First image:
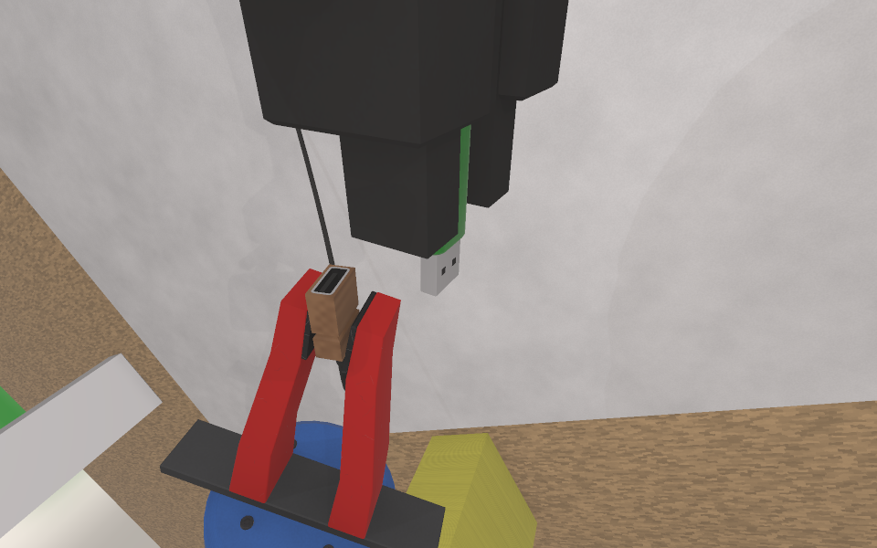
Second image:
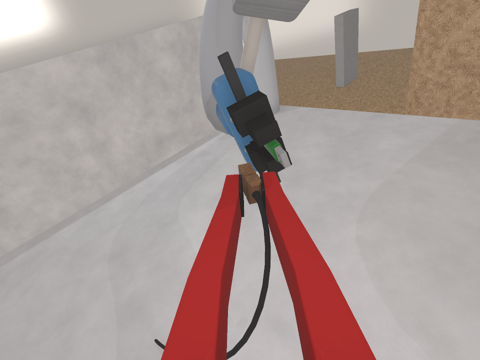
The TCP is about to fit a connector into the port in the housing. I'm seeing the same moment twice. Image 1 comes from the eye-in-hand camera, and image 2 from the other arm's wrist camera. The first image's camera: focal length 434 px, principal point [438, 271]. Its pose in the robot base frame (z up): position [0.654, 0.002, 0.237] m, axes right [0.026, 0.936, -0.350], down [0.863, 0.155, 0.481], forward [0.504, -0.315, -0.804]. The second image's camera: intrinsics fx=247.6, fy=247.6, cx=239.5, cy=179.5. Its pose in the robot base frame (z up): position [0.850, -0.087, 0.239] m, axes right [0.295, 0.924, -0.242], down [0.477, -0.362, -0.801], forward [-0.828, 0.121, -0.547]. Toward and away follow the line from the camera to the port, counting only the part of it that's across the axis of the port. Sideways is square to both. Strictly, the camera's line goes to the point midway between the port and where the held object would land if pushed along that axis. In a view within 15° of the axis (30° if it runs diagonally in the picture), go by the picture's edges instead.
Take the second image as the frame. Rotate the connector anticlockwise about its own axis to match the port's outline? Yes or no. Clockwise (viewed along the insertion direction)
Yes
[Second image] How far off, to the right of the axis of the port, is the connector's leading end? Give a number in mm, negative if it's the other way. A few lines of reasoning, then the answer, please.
Tip at [285, 160], port at [244, 174]
Gap along the axis ≈ 4.3 mm
Pushed straight in, it lands at [288, 163]
Its miss has a component of 41.4 px to the right
Scale that way ≈ 1.52 px/mm
Offset = 41.4 / 1.52 = 27.2 mm
So: 27.2
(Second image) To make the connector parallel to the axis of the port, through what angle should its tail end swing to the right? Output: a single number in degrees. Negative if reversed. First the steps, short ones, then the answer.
Tip at [285, 160]
30 mm back along its center line: [270, 143]
If it were straight, that would be at [270, 143]
The difference has a component of 0.0 px to the right
At about 1.29 px/mm, that's 0.0 / 1.29 = 0.0 mm
Its tail end leans asin(0.0 / 30) = 0° that way
So: 0
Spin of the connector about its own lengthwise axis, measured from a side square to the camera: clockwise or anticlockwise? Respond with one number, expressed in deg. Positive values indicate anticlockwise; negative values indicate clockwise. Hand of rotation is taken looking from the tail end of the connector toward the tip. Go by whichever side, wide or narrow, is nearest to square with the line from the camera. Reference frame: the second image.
18
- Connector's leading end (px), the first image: [440, 283]
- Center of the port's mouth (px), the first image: [331, 280]
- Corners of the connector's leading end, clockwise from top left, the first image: [420, 291], [444, 270], [459, 274], [436, 297]
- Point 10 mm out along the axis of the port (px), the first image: [326, 247]
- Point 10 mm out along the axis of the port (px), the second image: [241, 167]
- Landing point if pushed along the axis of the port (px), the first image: [440, 296]
